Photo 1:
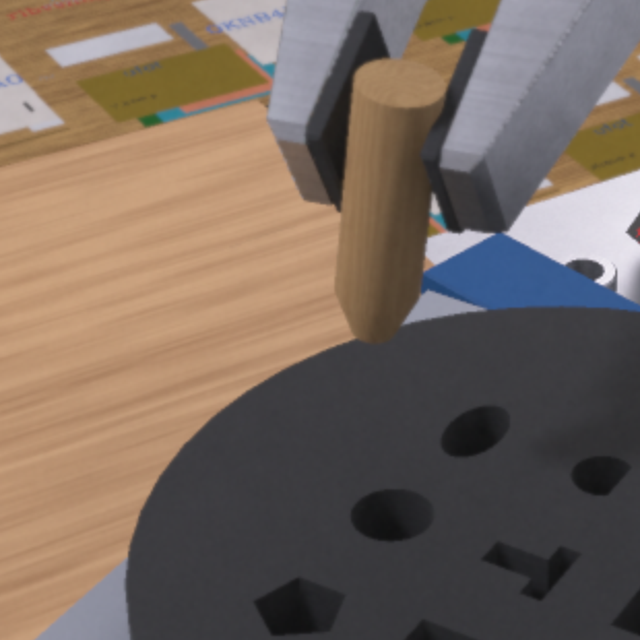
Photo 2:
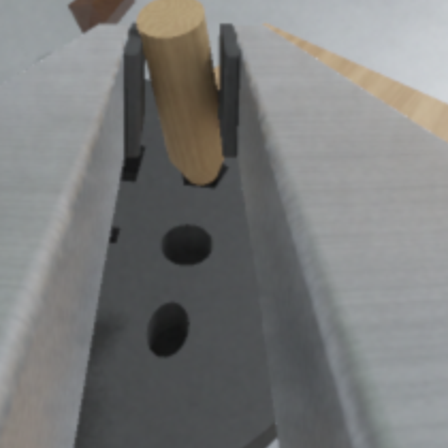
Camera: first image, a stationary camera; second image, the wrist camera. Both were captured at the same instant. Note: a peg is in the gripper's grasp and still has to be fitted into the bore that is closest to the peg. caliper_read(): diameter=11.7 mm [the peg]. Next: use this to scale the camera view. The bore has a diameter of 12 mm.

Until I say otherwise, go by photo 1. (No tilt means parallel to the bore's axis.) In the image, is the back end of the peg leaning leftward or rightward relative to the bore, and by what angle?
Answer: Rightward, 6.4°

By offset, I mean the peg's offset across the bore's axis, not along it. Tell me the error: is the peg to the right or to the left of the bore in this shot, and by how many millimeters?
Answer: To the left, 2 millimeters

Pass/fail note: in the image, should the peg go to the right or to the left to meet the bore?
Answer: To the right

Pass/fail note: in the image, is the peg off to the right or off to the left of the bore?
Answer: Off to the left

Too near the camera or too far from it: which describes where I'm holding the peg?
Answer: Too far from it.

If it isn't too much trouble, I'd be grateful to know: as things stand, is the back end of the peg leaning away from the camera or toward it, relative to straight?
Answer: Toward

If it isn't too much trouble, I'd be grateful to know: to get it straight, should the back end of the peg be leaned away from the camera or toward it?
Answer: Away
